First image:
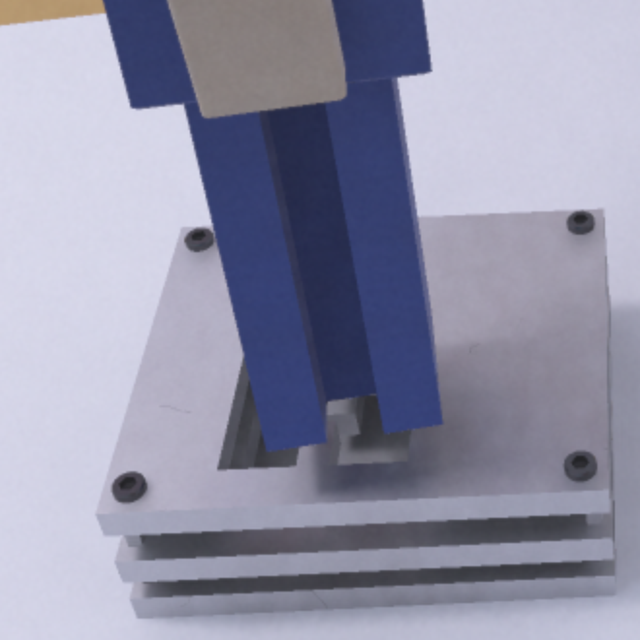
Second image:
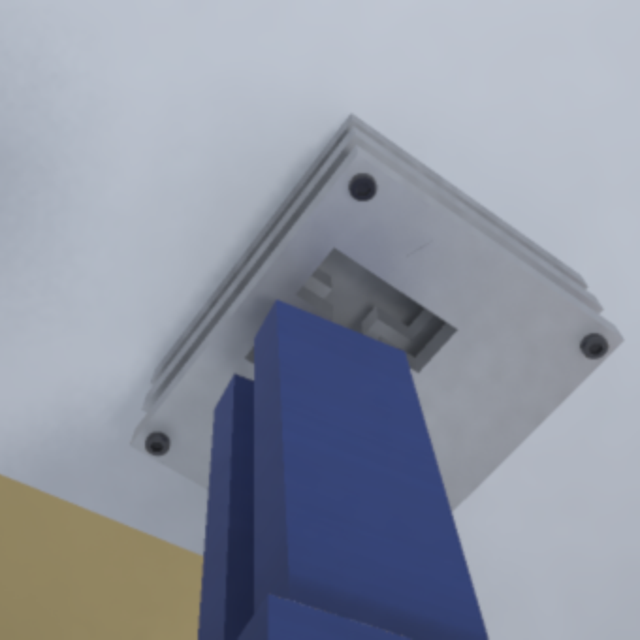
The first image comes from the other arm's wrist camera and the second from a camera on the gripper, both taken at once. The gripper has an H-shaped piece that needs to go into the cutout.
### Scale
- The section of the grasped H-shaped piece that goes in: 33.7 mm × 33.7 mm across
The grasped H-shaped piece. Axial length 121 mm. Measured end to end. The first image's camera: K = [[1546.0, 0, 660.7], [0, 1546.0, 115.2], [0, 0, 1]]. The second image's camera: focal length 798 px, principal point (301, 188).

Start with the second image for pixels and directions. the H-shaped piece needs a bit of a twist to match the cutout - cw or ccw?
cw

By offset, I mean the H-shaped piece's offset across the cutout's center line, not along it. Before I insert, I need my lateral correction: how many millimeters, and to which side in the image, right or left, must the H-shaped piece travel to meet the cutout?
10.4 mm, right

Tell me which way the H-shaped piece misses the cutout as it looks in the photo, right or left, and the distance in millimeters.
Left, 10.4 millimeters

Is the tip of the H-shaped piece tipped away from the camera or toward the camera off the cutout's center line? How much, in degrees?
toward, 3 deg

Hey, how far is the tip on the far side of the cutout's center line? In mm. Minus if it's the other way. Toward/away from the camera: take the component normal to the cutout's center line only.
2.6

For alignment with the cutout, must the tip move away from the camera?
no
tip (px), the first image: (354, 383)
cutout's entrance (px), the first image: (324, 393)
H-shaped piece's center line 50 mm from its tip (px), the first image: (316, 183)
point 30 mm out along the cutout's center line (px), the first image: (300, 291)
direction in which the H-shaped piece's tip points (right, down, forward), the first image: [0.03, 0.83, 0.55]
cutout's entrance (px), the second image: (350, 344)
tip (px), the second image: (308, 377)
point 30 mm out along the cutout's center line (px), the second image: (355, 419)
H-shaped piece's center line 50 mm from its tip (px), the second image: (325, 547)
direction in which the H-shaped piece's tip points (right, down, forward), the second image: [-0.05, -0.40, 0.92]
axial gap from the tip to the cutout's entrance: 10.1 mm
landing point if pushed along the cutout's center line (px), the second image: (308, 354)
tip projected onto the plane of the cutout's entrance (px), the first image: (361, 416)
